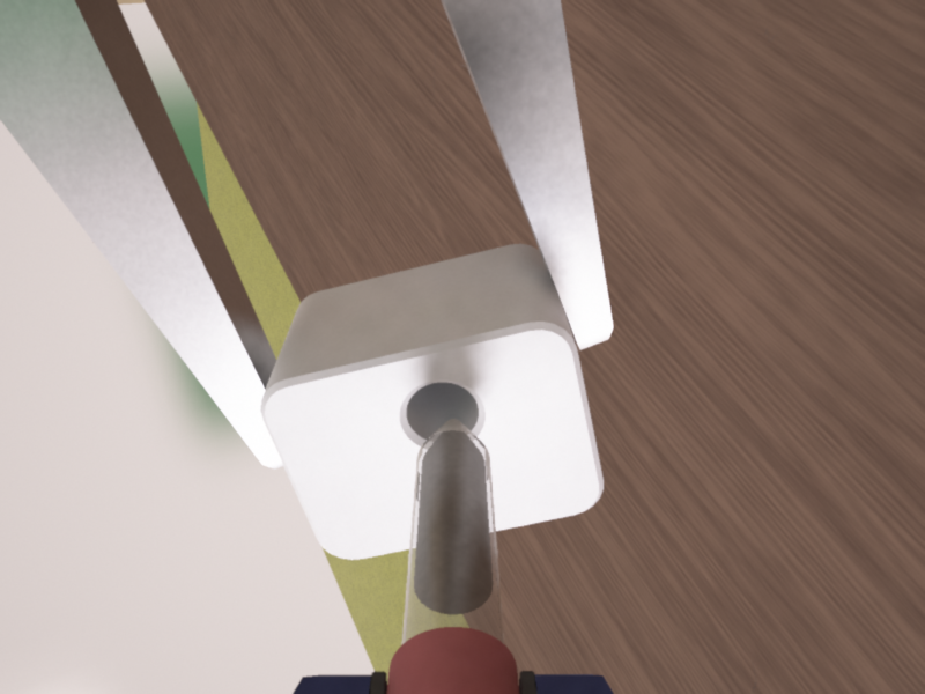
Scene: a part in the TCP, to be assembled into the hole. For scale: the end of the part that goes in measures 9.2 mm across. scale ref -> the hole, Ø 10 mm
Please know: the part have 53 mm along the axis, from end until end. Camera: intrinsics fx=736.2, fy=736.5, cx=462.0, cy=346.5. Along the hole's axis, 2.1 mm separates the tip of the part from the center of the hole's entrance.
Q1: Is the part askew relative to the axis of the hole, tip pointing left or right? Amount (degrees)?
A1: 1° right
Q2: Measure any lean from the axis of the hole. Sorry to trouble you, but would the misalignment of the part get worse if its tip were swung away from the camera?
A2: Yes
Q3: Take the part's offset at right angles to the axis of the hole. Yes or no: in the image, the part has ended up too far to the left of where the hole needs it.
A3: No
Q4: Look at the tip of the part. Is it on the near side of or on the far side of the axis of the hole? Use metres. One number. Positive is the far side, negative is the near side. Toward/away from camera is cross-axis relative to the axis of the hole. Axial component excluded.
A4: 0.0001
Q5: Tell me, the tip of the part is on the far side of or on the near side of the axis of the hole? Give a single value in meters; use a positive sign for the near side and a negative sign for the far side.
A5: -0.0001
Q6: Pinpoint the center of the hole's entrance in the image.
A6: x=442, y=416
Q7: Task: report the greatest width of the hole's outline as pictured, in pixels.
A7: 73
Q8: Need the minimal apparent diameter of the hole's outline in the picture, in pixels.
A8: 61
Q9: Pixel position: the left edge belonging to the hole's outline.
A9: x=405, y=417
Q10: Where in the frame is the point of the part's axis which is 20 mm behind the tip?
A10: x=453, y=524
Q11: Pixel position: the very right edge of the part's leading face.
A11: x=462, y=426
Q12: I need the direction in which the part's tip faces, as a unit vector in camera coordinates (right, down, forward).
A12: [-0.01, -0.44, 0.90]
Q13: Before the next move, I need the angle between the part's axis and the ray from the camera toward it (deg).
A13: 32
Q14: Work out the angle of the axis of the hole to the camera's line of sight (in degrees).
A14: 34
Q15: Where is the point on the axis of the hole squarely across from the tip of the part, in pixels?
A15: x=442, y=425
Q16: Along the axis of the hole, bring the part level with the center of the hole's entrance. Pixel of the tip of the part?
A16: x=453, y=417
